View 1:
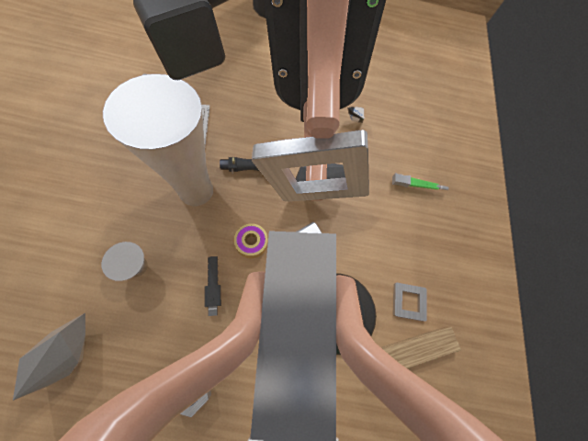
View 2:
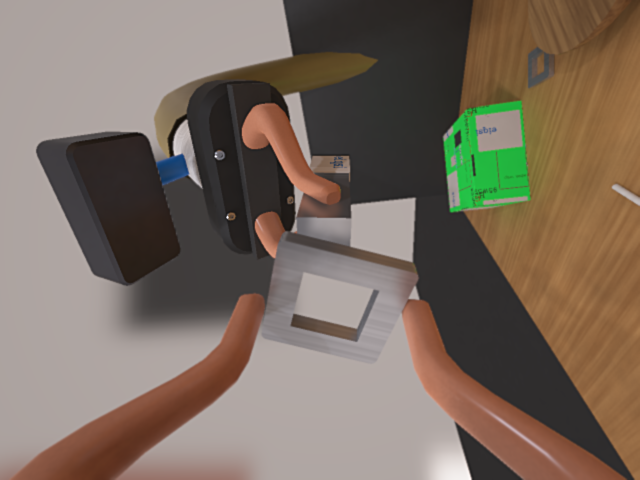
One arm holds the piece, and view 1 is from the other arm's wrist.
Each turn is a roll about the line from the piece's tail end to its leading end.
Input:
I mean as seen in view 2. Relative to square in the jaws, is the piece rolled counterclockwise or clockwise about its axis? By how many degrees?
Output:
clockwise, 13.5 degrees
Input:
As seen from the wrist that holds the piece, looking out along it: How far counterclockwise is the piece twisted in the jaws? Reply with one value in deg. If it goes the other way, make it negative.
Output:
-13.5
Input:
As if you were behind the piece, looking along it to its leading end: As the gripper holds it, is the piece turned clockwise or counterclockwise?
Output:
clockwise
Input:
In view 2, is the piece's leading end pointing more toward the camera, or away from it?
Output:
away
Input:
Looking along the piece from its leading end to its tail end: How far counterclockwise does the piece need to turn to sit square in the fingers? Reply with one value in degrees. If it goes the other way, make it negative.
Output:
-13.5
